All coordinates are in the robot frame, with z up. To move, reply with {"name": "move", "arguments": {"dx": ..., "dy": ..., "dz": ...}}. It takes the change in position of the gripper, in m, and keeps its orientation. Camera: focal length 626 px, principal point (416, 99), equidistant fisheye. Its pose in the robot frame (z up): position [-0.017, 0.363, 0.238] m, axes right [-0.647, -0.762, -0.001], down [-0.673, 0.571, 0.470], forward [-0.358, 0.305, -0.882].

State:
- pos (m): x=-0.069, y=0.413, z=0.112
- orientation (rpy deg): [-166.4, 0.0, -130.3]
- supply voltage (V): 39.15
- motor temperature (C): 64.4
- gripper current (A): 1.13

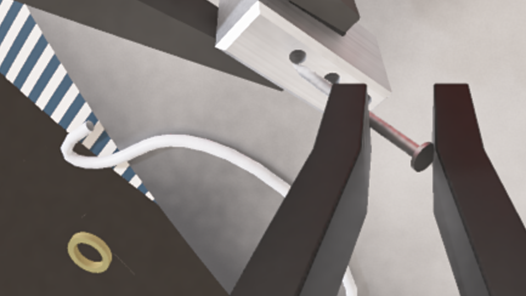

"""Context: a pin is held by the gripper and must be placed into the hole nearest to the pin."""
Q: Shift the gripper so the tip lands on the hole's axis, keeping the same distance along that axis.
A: {"name": "move", "arguments": {"dx": 0.000, "dy": -0.002, "dz": 0.000}}
